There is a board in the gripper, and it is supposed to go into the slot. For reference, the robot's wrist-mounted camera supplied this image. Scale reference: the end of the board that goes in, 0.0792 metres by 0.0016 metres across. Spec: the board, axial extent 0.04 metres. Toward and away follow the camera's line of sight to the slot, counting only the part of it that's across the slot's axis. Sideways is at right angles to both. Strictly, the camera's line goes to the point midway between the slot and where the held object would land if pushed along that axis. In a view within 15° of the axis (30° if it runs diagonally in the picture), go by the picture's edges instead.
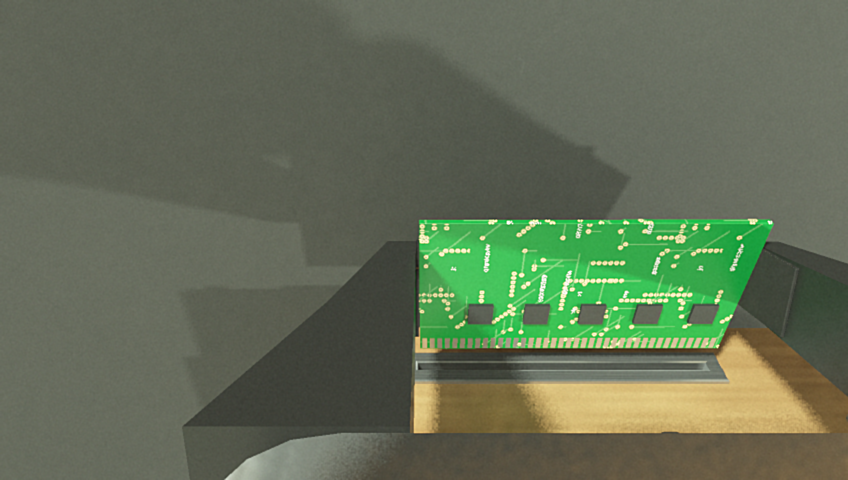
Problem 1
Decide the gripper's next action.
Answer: It's lined up and straight, so guide it straight in.
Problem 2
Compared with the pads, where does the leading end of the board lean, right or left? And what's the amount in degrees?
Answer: 0°
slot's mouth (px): (563, 365)
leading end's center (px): (568, 346)
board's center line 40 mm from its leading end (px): (595, 223)
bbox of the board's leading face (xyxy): [426, 343, 710, 348]
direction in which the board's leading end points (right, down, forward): [0.00, 0.81, 0.59]
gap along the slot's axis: 7.8 mm
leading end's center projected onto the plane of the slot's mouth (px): (563, 366)
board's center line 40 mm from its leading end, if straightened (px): (596, 222)
